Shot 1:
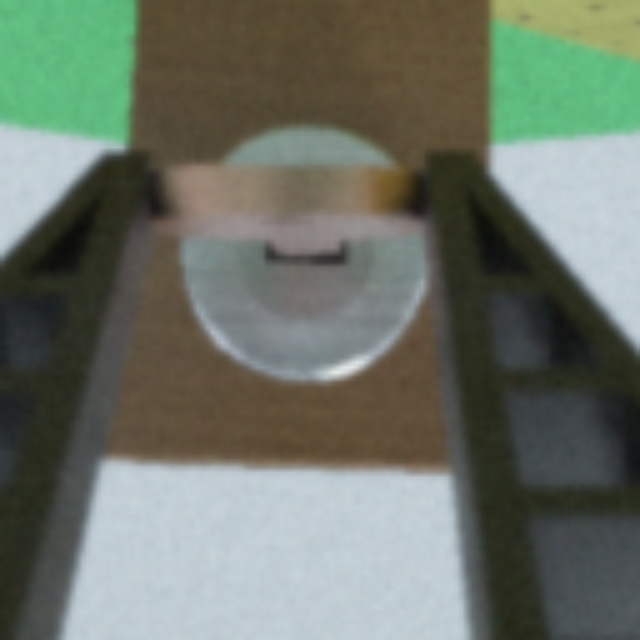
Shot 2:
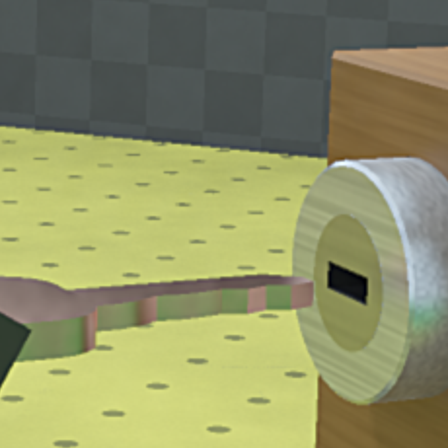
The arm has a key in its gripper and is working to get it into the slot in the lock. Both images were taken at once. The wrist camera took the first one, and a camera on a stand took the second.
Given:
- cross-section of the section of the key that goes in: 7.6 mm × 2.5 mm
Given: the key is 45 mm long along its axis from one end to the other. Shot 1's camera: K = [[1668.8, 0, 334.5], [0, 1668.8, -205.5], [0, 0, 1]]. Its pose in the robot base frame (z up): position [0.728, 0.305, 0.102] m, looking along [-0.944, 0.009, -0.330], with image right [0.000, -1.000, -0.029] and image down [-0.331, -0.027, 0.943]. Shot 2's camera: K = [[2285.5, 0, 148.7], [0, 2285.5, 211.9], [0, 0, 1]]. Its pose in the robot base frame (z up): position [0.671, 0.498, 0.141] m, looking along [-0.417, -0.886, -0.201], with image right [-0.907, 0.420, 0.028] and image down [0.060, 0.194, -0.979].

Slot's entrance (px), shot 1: [305, 248]
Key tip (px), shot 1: [298, 240]
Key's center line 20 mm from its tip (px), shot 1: [293, 222]
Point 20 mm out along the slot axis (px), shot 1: [302, 231]
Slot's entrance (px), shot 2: [347, 282]
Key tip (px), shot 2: [307, 291]
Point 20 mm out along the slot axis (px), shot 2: [164, 298]
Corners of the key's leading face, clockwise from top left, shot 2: [302, 276], [313, 281], [312, 305], [301, 301]
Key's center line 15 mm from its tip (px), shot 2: [168, 303]
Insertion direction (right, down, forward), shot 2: [0.91, -0.06, 0.42]
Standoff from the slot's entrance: 0.005 m
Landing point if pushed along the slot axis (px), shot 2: [350, 287]
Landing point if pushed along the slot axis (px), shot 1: [299, 244]

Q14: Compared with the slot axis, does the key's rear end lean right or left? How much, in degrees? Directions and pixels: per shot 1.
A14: 0.0°

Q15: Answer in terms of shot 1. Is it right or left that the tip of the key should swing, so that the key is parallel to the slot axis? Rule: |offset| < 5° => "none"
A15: none
